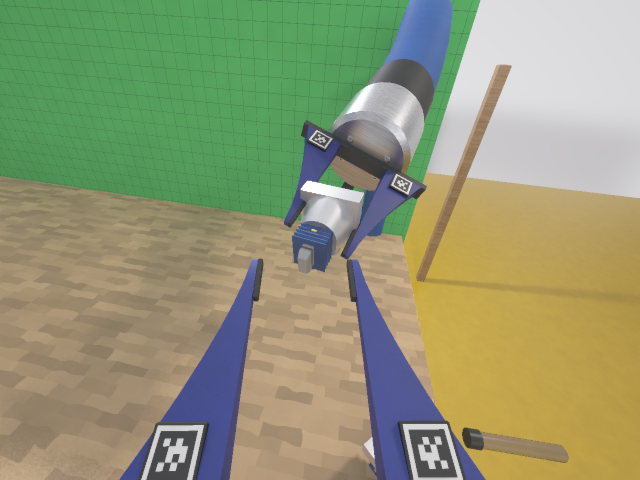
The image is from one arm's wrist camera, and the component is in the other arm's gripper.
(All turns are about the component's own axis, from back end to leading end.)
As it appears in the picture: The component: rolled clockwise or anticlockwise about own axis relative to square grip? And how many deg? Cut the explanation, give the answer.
Anticlockwise, 20.0°

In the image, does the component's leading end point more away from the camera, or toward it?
Toward

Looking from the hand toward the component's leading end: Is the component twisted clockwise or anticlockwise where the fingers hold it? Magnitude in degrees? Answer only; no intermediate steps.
Clockwise, 20.0°
